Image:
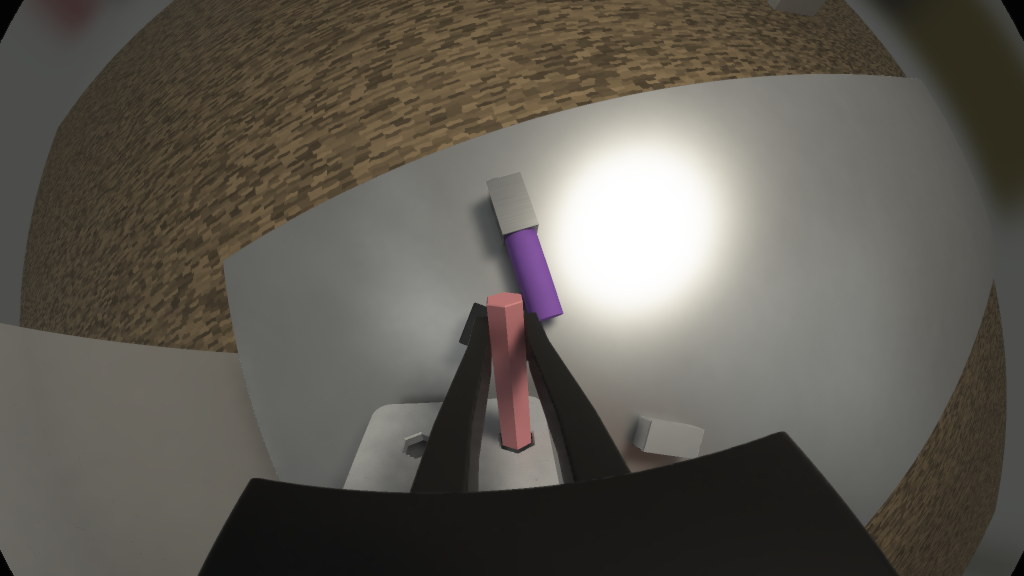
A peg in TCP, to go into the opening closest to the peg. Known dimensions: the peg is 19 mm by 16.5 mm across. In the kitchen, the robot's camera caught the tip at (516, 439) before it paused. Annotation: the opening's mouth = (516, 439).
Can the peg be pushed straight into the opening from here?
Yes. It's lined up and straight, so guide it straight in.
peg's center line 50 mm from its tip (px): (510, 369)
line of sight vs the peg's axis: 46.1 degrees
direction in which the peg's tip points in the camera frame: [0.07, 0.93, 0.36]

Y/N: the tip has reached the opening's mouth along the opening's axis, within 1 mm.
yes
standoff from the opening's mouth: 0 mm
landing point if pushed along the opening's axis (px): (516, 439)
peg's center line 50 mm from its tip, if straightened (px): (509, 369)
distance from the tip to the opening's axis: 0 mm
